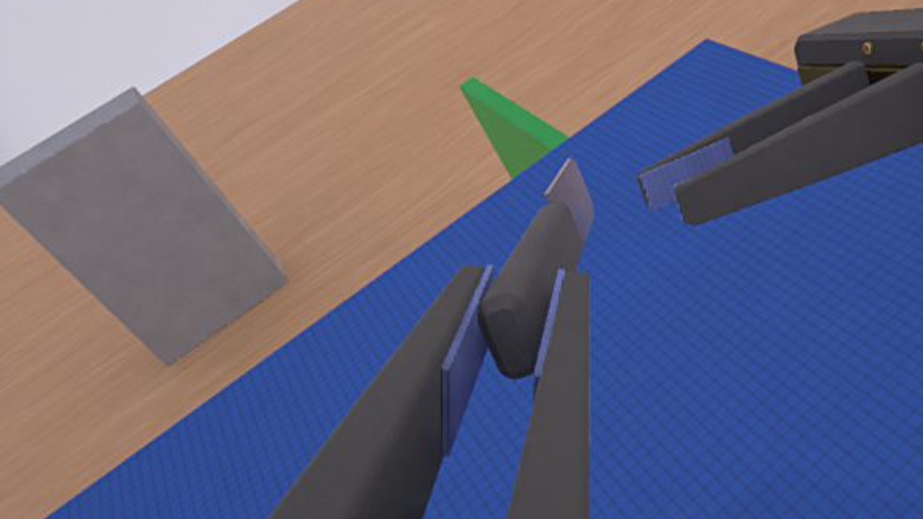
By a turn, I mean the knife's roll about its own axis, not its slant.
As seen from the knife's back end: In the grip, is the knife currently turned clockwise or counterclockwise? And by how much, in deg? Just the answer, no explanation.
Counterclockwise, 25 degrees
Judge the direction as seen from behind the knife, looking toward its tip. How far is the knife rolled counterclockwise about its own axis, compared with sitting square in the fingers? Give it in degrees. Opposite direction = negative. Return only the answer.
25
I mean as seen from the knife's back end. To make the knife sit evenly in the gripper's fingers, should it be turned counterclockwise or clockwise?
Clockwise
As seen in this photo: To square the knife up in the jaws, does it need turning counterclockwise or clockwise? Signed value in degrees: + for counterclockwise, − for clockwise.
-25
